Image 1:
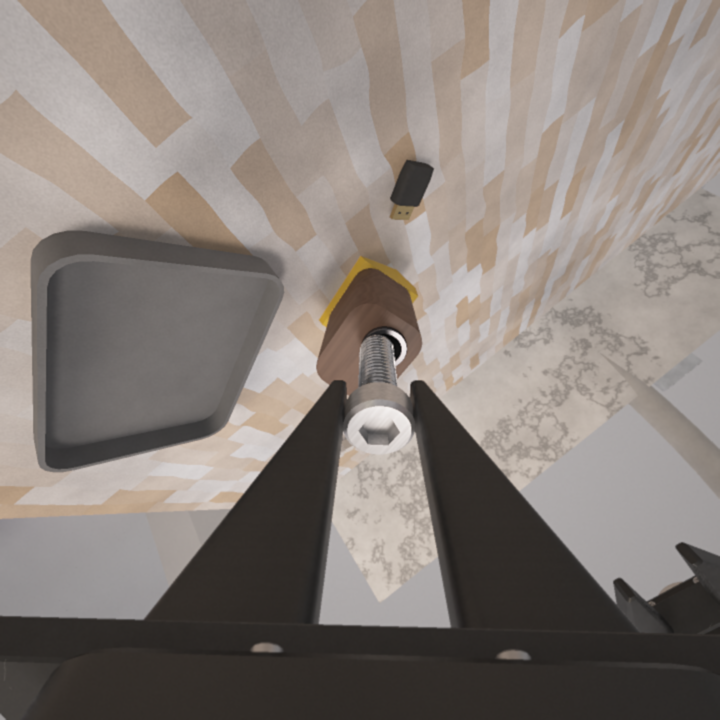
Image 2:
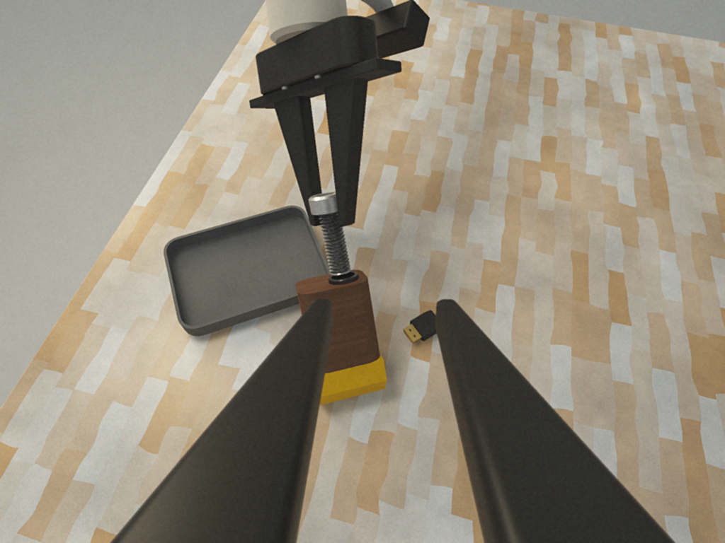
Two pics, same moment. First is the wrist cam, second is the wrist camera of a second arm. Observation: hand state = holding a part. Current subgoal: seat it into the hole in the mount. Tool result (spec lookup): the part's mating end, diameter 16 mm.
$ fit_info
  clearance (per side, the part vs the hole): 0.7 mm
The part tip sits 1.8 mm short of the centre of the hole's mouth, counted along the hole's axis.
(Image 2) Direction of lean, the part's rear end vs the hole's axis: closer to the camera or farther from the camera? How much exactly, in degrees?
Closer, 1.4°
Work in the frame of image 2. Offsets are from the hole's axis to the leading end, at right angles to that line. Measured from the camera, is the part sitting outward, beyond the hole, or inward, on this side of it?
Outward
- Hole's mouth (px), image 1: (384,349)
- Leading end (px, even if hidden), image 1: (376,349)
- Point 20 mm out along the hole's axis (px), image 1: (385,371)
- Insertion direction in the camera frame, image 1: [0.03, -0.49, 0.87]
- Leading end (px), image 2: (340,272)
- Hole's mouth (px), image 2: (343,275)
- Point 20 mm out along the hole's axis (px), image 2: (338,248)
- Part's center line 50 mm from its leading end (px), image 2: (327,204)
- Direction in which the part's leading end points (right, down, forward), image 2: [0.17, 0.94, 0.30]
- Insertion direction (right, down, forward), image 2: [0.15, 0.95, 0.27]
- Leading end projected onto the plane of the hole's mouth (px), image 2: (341,274)
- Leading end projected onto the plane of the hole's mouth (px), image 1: (376,347)
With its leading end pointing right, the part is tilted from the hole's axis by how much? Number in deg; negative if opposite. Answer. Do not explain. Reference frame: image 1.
-0.4
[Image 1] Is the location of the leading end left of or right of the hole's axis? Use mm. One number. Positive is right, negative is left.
-4
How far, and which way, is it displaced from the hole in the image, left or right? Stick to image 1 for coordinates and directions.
4 mm left
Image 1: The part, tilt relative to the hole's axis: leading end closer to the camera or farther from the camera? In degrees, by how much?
Closer, 1.5°
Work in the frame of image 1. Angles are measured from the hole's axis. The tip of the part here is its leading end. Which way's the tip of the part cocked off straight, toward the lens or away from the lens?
Toward
